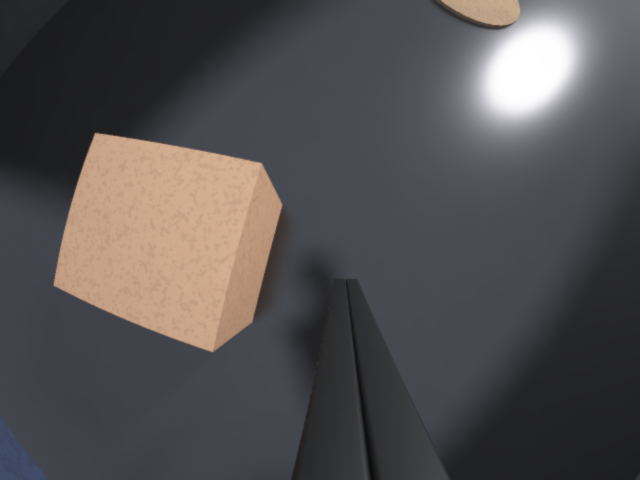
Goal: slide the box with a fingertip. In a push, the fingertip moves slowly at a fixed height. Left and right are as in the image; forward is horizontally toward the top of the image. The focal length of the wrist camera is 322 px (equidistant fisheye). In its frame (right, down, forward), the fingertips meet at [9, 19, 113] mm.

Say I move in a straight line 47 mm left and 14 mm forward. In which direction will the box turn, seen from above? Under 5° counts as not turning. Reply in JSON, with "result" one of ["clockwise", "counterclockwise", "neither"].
{"result": "neither"}
